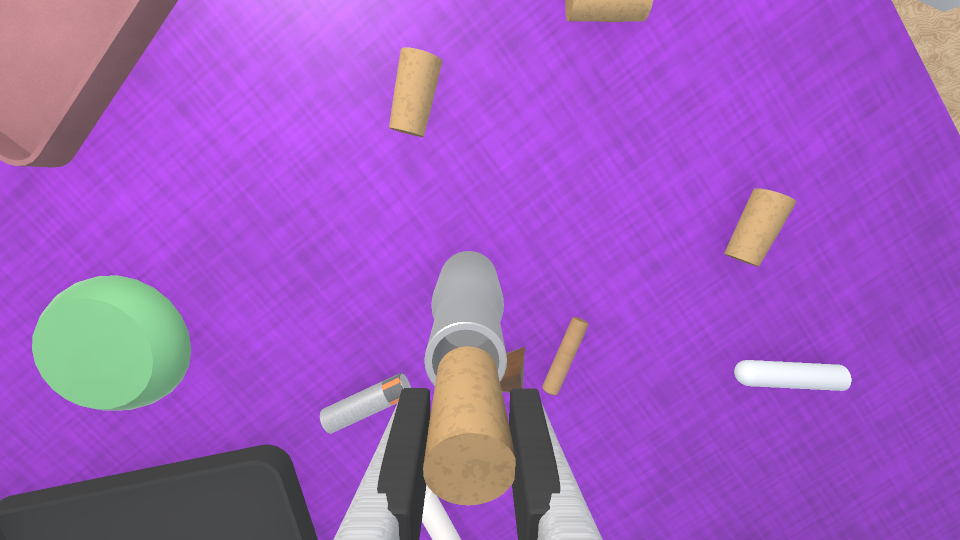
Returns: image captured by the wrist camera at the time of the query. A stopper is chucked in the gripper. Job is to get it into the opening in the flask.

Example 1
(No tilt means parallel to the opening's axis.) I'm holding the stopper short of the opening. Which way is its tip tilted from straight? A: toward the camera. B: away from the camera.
A
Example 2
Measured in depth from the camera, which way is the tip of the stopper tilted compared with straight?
Toward the camera
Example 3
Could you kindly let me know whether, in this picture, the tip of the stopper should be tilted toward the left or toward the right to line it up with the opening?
The tip should be tilted toward the right.
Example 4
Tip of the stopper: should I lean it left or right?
Right.
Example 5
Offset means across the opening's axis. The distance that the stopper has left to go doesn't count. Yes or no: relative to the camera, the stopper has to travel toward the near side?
Yes
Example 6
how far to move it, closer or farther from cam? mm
closer, 2.1 mm
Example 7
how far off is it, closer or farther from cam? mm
farther, 2.1 mm
